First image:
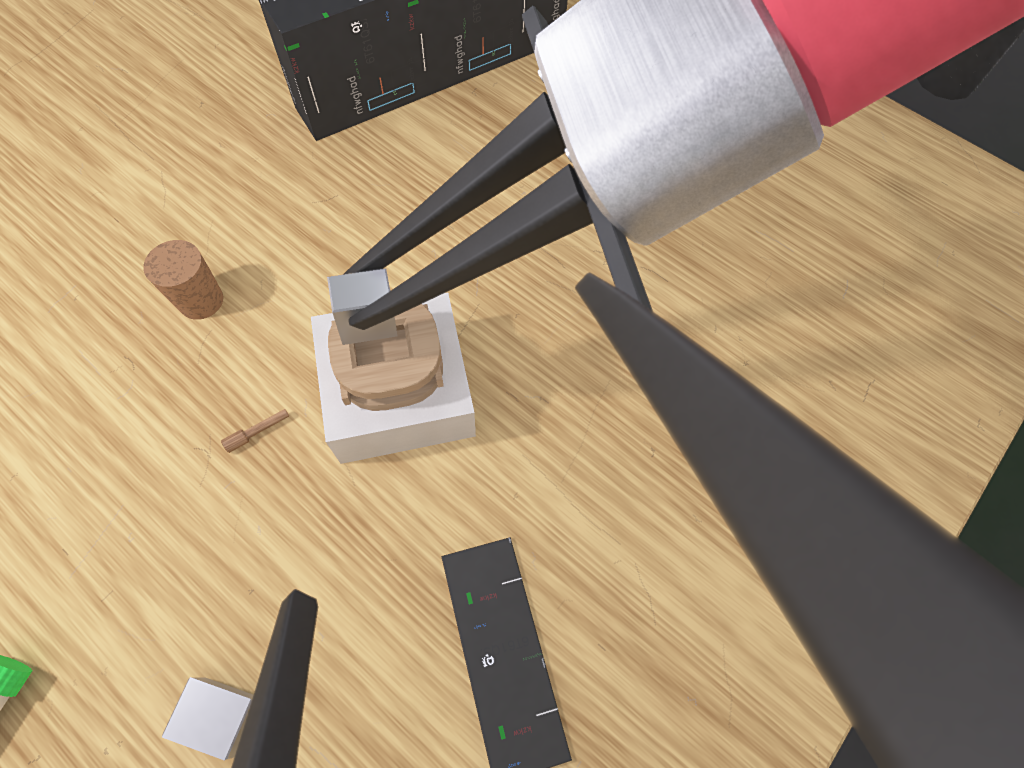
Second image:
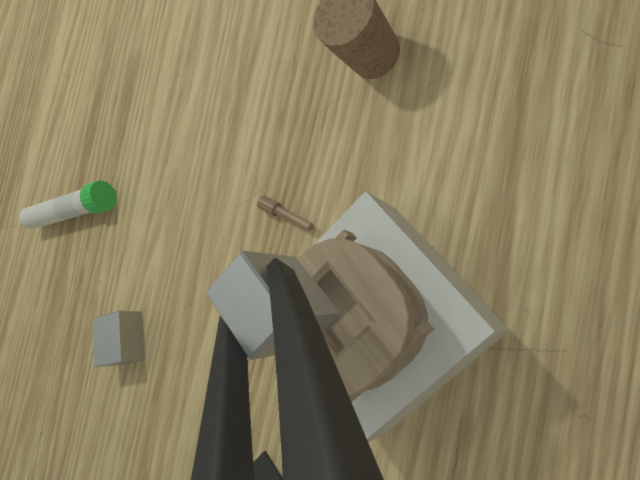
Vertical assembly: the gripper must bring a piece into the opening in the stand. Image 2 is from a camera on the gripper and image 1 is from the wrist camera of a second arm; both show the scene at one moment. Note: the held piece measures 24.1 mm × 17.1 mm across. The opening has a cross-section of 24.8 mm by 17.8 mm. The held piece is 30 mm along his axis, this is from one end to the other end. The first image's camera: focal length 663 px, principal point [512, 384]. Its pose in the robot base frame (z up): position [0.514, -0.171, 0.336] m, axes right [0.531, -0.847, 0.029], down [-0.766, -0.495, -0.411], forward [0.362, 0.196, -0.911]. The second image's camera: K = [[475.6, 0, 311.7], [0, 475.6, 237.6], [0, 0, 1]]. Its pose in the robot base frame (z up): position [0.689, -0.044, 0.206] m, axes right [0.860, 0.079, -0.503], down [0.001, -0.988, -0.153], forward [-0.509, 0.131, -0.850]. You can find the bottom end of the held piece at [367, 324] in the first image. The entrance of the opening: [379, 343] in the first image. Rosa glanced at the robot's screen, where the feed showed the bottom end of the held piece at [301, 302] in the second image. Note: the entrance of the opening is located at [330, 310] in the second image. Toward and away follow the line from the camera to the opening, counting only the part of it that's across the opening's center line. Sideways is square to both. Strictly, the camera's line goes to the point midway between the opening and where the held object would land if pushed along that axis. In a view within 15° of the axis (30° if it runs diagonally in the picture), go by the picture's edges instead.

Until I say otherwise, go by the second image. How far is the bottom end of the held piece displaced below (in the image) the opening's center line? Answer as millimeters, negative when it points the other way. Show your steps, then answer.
Leading end at [301, 302], opening at [330, 310]
Gap along the axis ≈ 17.7 mm
Pushed straight in, it lands at [327, 303]
Its miss has a component of 6.7 px up in the image
Scale that way ≈ 2.85 px/mm
Offset = 6.7 / 2.85 = 2.4 mm
Answer: -2.4
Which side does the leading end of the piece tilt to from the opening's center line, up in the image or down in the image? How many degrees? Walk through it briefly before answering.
Leading end at [301, 302]
30 mm back along its center line: [244, 304]
If it were straight, that would be at [243, 297]
The difference has a component of 6.6 px down in the image
At about 3.75 px/mm, that's 6.6 / 3.75 = 1.8 mm
Its back end leans asin(1.8 / 30) = 3° that way, so its leading end points up in the image
Answer: 3° up
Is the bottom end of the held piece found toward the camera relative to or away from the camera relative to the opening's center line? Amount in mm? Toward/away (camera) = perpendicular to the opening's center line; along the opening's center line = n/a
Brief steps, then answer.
The second image: leading end at [301, 302], opening at [330, 310]
The first image: leading end at [367, 324], opening at [379, 343]
Let g be the gap along the axis, d the offset away from the second image's camera, and s the offset downward in the second image
s ≈ -2.4 mm
In the second image it looks 9.6 mm out along the axis: 0.47 g + 0.88 d + 0.01 s = 9.6
In the first image it looks 9.4 mm out along the axis: 0.49 g - 0.55 d - 0.68 s = 9.4
Solving: g = 17.6 mm, d = 1.5 mm
Answer: 1.5 mm away
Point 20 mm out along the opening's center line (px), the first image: [373, 322]
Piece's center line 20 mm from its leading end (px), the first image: [362, 301]
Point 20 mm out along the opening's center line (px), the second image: [300, 309]
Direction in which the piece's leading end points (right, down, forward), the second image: [0.49, 0.09, 0.87]
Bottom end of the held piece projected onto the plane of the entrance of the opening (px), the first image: [373, 343]
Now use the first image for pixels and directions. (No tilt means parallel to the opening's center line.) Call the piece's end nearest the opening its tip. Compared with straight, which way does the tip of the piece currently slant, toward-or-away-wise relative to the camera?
Away from the camera
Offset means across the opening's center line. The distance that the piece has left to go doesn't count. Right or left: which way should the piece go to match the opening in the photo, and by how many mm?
Right, 2.6 mm
